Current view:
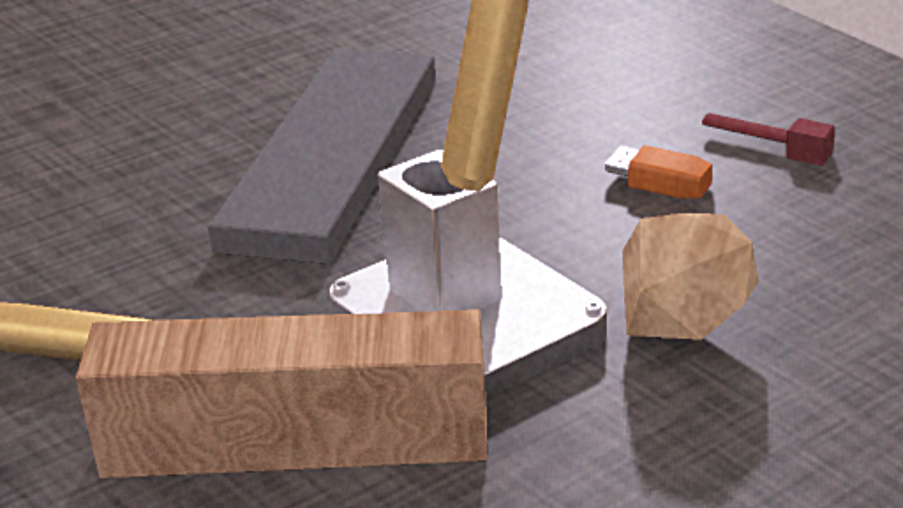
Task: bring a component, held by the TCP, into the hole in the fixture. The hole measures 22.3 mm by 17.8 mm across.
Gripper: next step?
Tilt the component's rear end 14 degrees to the left and 13 degrees toward the viewer, pivoting on its bottom. Twist it 9 degrees clockwise, as seen from its rear end. Shift the component 7.6 mm to the left and 11.4 mm away from the viewer. Then guide it straight in.
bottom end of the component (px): (464, 185)
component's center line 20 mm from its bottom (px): (477, 117)
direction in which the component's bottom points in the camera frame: [-0.25, 0.90, 0.37]
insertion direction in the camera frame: [-0.05, 0.79, 0.62]
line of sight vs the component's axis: 76 degrees
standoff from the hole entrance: 3.2 mm
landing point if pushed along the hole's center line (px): (465, 195)
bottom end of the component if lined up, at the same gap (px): (436, 168)
